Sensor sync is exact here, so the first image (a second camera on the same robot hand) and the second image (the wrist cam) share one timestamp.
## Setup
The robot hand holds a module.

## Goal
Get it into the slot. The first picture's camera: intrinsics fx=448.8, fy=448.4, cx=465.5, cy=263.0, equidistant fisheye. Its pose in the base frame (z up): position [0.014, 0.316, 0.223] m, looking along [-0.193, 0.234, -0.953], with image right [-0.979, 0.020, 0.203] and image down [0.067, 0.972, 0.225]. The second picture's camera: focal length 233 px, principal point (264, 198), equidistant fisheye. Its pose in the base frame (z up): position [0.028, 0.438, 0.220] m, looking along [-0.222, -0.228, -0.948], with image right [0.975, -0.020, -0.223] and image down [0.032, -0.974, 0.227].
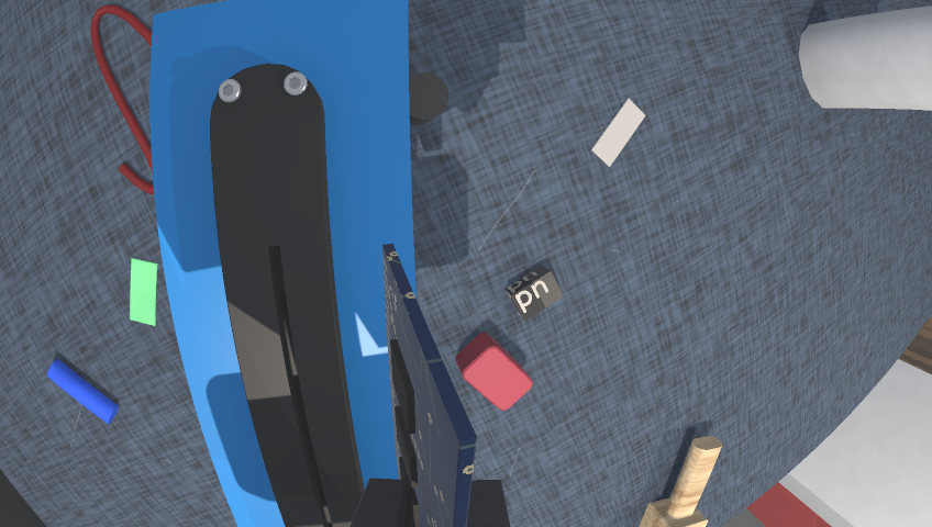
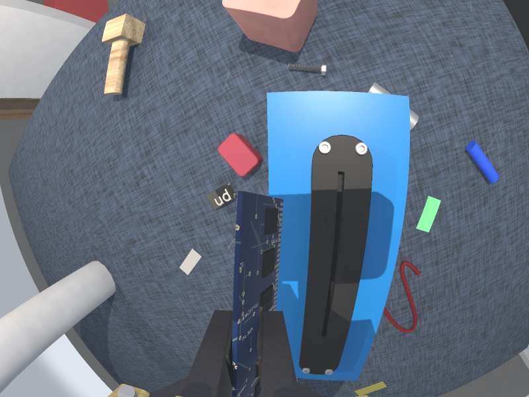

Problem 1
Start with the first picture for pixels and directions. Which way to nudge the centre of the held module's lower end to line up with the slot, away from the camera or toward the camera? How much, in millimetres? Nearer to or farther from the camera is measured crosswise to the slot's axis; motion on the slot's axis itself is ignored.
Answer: Away, 12.5 mm
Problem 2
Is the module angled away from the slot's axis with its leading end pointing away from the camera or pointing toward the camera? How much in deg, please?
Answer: Toward, 15°
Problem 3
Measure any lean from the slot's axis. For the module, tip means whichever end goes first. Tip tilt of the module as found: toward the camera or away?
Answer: As found, the tip is tilted 15° toward the camera.
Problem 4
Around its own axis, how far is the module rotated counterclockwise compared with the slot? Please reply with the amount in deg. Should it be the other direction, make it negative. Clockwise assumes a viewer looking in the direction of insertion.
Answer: 0
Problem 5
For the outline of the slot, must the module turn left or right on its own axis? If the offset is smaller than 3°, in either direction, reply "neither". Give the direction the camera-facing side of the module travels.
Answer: neither
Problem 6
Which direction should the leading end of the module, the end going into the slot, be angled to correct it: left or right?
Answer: right
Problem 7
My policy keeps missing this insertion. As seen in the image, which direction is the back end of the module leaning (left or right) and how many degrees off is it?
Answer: Right, 10 degrees
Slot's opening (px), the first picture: (301, 421)
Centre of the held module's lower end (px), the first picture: (398, 441)
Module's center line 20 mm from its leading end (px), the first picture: (423, 521)
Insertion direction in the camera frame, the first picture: [-0.20, -0.23, 0.95]
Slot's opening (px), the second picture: (333, 269)
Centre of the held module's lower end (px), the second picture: (274, 308)
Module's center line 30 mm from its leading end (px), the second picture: (244, 343)
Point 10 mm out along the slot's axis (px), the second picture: (334, 281)
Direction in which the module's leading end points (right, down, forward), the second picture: [0.34, 0.06, 0.94]
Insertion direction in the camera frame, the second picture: [0.22, -0.23, 0.95]
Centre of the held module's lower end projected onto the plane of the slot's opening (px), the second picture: (282, 280)
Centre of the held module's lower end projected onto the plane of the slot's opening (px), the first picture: (392, 389)
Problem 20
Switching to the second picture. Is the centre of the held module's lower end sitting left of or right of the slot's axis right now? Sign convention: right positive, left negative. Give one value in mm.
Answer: -24.6
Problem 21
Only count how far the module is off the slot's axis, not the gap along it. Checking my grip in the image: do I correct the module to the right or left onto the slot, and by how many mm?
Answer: Right, 24.6 mm
